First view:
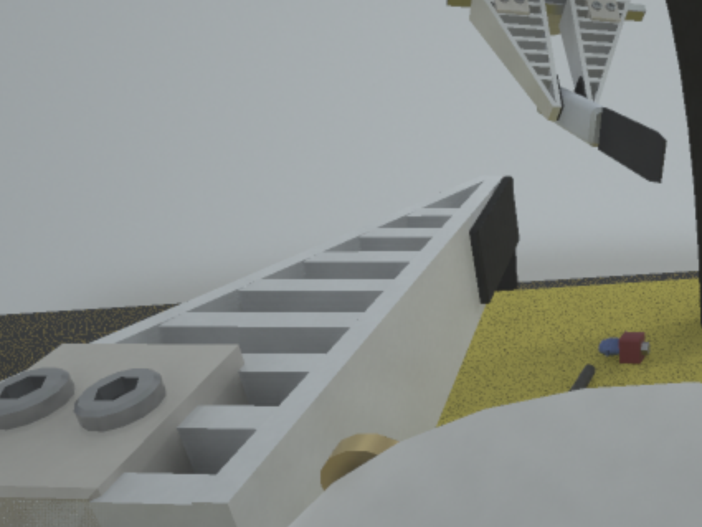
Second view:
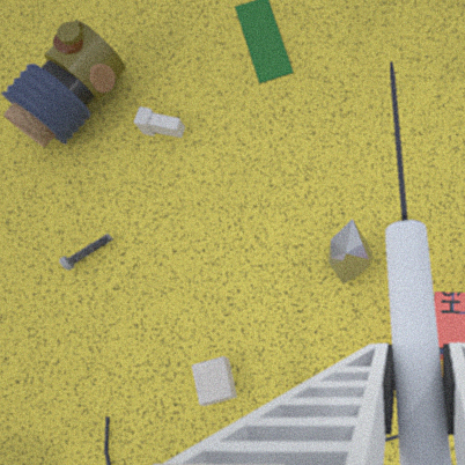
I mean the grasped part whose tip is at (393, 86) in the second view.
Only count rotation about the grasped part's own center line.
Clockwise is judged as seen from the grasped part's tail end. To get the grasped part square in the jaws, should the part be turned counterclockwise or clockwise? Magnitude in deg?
clockwise, 2 deg
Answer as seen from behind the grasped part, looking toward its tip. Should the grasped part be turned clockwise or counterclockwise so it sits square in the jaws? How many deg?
clockwise, 2 deg
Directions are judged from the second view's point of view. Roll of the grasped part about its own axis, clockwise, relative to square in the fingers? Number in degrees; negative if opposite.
-2
